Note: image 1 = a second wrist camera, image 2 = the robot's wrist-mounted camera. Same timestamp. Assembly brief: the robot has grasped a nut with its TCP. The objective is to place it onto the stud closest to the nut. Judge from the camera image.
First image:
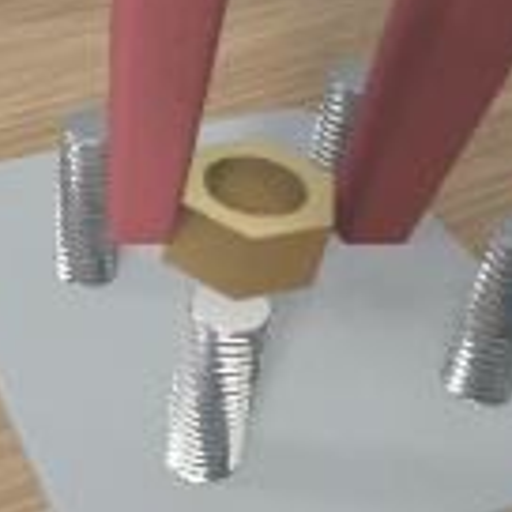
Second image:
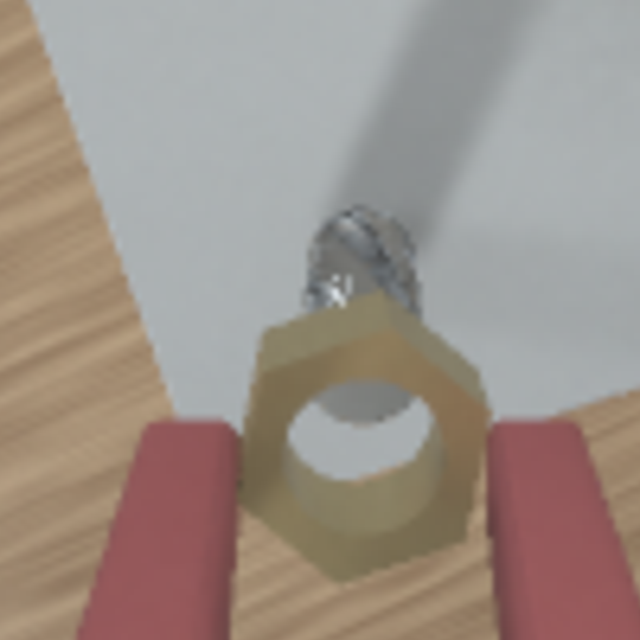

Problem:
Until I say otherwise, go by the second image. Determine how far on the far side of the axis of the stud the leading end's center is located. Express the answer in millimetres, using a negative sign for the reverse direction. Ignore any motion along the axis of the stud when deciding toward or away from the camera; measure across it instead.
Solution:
0
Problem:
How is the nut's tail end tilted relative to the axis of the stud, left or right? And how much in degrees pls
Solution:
right, 3 degrees
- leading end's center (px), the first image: x=238, y=249
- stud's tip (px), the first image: x=230, y=304
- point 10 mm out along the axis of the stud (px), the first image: x=244, y=235
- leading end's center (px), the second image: x=357, y=409
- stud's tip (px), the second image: x=362, y=365
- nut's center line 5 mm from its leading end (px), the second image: x=361, y=436
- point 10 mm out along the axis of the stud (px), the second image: x=363, y=416
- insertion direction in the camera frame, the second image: [0.02, -0.08, 1.00]
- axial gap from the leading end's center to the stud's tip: 8 mm
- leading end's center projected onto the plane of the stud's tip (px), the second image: x=357, y=367
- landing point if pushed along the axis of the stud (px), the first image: x=226, y=305
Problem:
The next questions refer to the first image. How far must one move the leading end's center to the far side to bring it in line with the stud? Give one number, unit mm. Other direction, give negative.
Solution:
0
